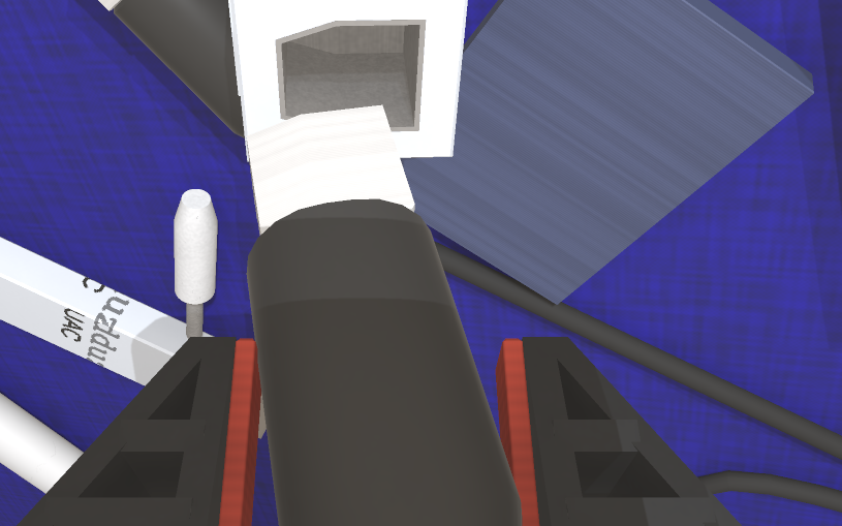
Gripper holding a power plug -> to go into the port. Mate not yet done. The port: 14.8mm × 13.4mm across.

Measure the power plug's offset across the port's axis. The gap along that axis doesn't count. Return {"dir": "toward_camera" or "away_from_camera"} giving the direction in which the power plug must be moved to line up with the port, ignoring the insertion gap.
{"dir": "toward_camera"}

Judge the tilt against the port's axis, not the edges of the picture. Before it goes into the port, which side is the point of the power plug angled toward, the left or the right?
It's angled toward the left.

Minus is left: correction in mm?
4 mm

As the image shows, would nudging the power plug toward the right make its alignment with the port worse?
No

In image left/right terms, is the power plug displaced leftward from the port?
Yes
